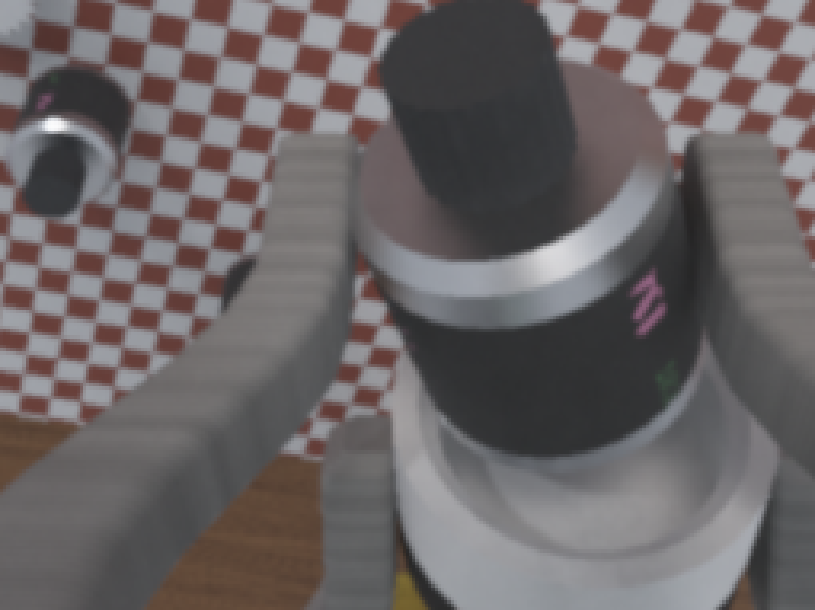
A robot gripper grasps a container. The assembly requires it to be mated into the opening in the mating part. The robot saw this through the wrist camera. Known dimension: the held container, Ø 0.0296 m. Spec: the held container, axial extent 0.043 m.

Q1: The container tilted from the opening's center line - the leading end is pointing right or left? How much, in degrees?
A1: 14° right
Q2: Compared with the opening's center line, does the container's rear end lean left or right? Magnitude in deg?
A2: 14° left
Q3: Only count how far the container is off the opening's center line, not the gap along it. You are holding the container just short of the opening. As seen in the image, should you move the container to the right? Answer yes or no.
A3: Yes
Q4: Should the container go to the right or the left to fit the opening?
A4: It should go to the right.
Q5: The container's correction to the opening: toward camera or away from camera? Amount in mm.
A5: Toward camera, 2.5 mm.
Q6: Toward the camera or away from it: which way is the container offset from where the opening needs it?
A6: Away
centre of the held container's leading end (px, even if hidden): [565, 356]
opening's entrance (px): [581, 404]
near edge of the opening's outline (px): [568, 538]
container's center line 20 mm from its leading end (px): [523, 232]
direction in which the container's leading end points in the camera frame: [0.29, 0.72, 0.63]
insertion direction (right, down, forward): [0.04, 0.75, 0.66]
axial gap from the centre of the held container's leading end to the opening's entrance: 4.7 mm
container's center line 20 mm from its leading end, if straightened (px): [577, 226]
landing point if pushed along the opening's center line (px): [562, 382]
